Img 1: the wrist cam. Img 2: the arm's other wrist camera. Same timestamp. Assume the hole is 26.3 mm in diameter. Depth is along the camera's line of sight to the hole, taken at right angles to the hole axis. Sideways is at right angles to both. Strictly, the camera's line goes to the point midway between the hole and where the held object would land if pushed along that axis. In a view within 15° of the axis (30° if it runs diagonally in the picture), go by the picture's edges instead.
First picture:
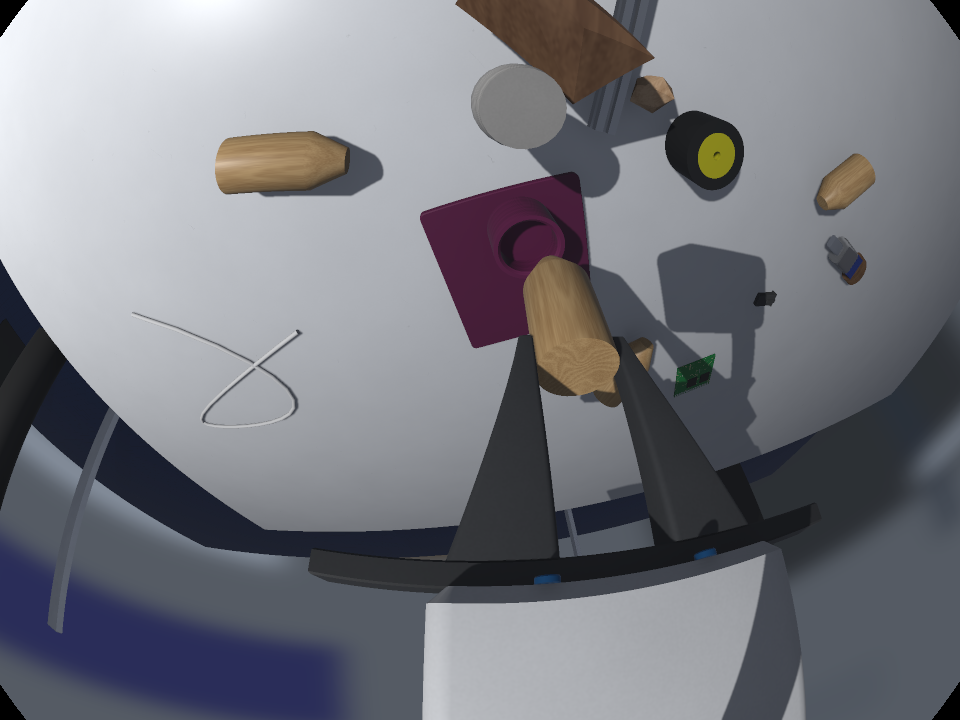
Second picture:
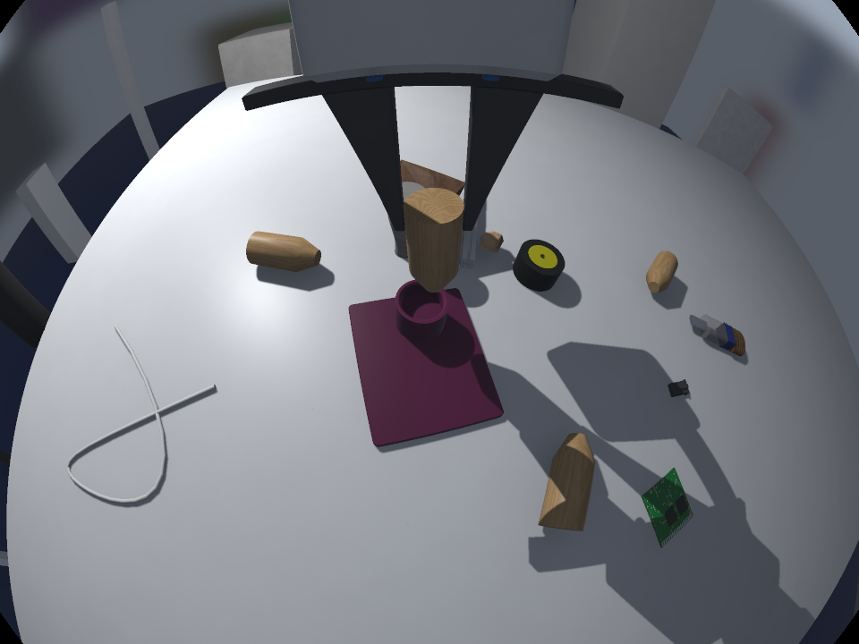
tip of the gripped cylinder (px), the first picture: [550, 267]
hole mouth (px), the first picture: [529, 248]
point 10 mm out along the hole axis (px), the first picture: [535, 260]
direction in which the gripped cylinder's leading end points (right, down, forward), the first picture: [0.00, -0.73, 0.68]
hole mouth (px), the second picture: [422, 300]
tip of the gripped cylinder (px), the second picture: [434, 284]
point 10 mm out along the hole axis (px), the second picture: [423, 290]
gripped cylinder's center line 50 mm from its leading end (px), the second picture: [433, 215]
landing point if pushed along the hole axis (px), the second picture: [431, 300]
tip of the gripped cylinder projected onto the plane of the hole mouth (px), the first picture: [541, 248]
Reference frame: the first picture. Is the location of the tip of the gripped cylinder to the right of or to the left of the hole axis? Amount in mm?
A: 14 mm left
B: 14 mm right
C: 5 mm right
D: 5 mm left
C
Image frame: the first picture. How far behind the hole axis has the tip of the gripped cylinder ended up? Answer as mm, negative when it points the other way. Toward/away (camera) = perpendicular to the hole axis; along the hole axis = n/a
2
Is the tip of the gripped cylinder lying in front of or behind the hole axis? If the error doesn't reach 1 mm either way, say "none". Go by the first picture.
behind
